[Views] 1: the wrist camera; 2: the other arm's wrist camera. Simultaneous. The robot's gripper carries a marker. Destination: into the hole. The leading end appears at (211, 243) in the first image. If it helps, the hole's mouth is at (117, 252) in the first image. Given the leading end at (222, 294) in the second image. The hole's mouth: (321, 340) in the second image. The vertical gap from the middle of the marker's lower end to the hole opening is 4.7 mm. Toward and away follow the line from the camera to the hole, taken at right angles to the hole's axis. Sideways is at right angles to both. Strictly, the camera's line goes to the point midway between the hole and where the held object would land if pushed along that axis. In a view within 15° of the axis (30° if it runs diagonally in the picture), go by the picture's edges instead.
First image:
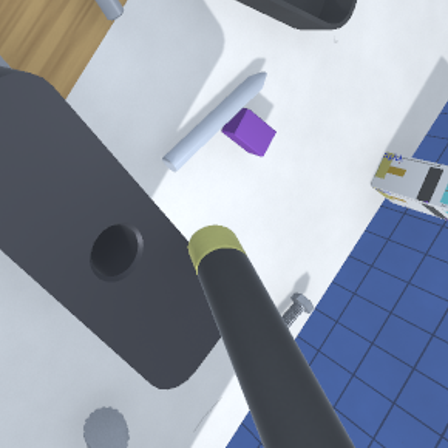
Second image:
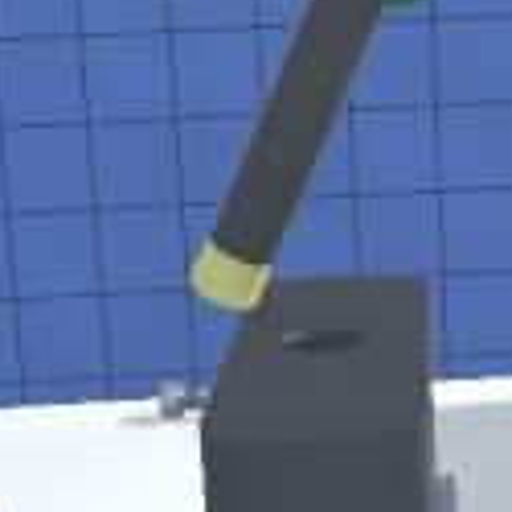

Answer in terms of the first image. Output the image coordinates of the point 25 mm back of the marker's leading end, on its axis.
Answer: (246, 316)
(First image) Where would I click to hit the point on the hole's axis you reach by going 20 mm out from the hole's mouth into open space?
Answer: (164, 292)
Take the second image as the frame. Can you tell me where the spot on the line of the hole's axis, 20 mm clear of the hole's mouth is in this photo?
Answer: (315, 231)
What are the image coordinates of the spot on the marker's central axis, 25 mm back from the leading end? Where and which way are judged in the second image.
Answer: (271, 179)
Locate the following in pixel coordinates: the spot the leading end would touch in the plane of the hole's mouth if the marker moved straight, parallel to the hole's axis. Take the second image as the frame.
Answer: (223, 318)
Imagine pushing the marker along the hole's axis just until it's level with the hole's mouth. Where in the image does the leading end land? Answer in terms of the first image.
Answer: (200, 236)
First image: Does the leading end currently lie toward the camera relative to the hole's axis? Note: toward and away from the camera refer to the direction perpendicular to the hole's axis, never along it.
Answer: No
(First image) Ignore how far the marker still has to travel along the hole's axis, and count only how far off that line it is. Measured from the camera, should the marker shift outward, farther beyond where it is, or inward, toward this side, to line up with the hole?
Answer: Inward
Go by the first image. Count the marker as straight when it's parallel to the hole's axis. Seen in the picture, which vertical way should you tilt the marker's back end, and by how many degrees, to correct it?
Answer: Up, 25°
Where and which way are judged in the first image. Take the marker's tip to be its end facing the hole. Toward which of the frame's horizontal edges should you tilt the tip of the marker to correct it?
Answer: Toward the bottom edge
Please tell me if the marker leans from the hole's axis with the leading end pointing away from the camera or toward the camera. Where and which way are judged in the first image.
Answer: Away
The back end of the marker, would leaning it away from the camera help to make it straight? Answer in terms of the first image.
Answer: Yes
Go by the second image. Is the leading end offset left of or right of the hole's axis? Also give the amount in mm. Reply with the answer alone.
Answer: 17.9 mm left
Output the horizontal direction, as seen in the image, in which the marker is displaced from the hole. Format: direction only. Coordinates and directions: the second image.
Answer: left
